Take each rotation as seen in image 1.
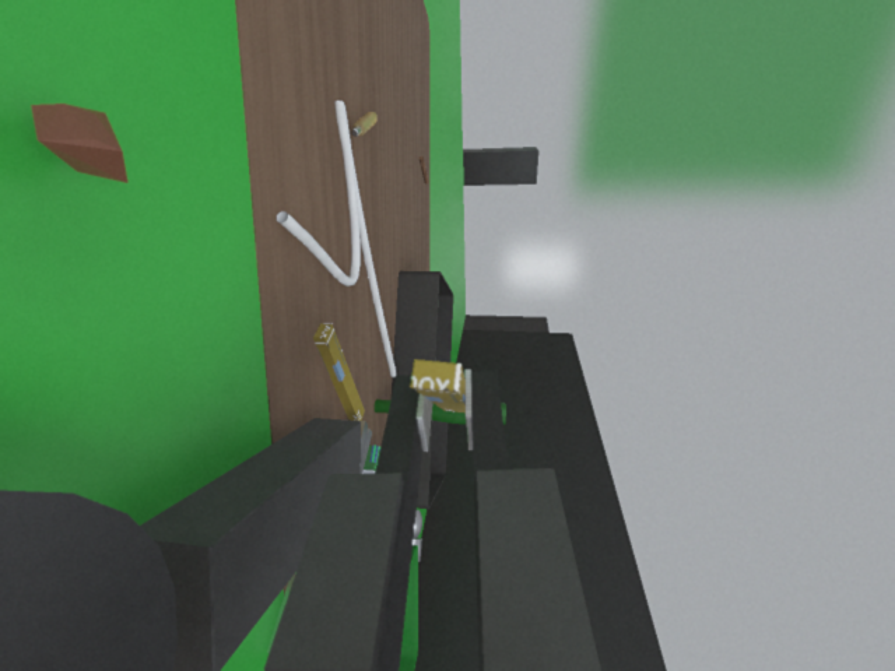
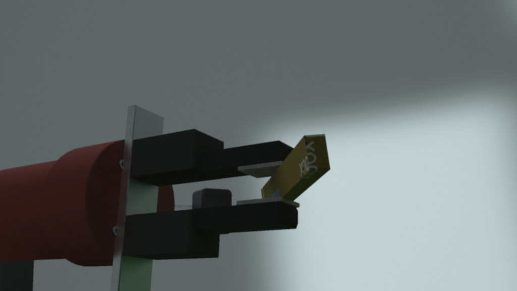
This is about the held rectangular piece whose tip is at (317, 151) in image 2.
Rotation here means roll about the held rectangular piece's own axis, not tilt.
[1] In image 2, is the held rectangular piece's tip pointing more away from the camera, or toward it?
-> toward
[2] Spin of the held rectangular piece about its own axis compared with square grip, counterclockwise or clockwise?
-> clockwise
